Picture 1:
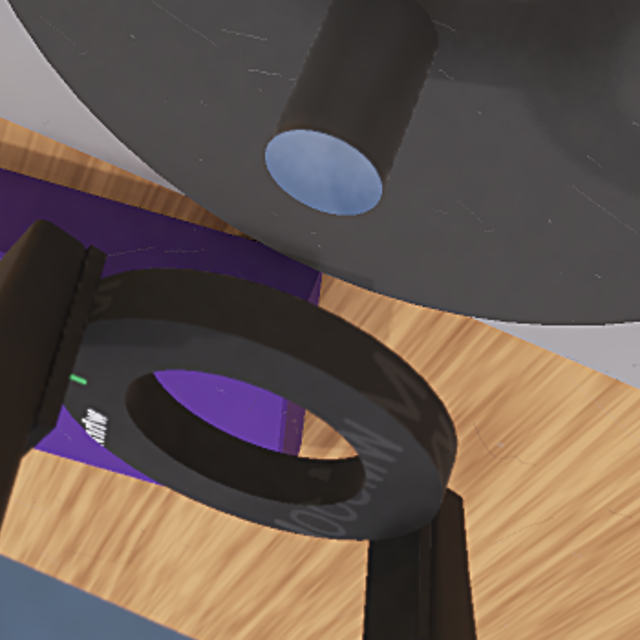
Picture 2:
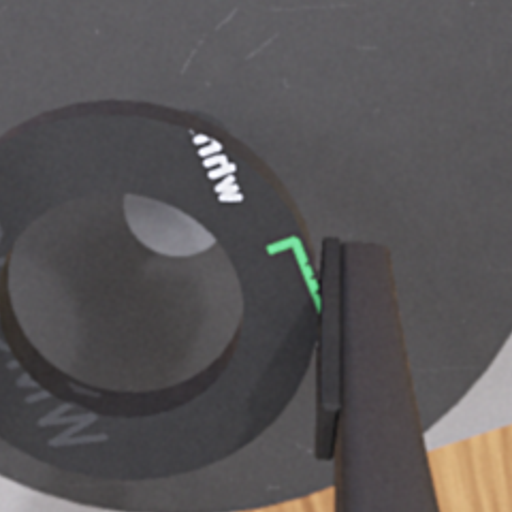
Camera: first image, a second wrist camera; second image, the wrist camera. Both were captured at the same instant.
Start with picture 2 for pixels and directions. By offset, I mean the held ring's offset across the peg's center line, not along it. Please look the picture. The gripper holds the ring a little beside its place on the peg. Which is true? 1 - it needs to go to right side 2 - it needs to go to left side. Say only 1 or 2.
1
